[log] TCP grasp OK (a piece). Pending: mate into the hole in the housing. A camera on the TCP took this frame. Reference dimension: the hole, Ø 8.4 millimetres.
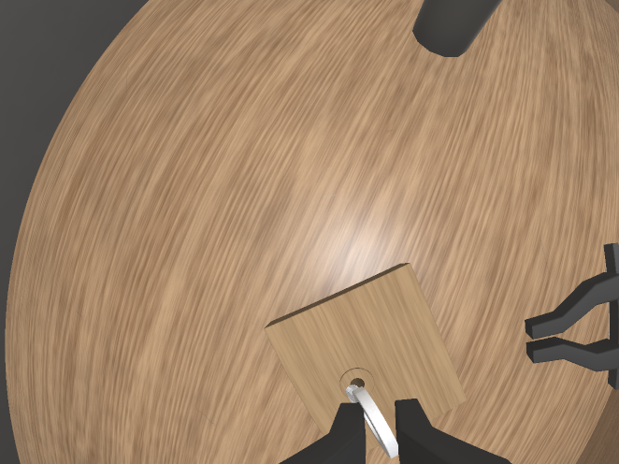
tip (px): (352, 390)
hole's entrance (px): (357, 384)
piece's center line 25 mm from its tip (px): (365, 409)
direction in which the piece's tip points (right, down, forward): [-0.30, 0.12, 0.95]
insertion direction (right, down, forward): [-0.14, 0.09, 0.99]
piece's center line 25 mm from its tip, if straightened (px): (357, 411)
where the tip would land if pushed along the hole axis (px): (351, 388)
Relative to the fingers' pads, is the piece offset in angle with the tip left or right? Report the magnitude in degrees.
18 deg left
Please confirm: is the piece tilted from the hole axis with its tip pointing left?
yes
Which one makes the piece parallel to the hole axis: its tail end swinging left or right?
left
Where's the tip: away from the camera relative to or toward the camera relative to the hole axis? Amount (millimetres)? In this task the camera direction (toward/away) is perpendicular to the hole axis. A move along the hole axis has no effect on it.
2 mm away
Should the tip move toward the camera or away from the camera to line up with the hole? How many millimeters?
2 mm toward
